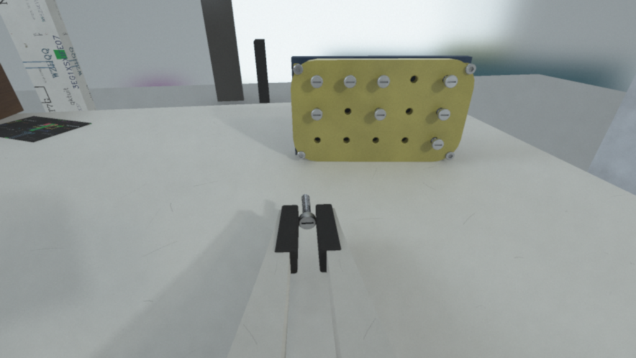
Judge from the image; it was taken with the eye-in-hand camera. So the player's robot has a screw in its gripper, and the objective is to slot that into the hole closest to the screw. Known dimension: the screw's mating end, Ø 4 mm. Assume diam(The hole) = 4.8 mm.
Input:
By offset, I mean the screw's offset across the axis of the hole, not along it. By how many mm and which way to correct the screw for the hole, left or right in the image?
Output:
4 mm right
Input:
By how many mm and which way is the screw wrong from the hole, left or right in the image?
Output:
4 mm left
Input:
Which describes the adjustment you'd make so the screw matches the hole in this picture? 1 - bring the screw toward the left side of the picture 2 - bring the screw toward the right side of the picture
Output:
2
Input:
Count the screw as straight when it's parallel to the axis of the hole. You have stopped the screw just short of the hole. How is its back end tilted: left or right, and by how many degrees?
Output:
Right, 5°
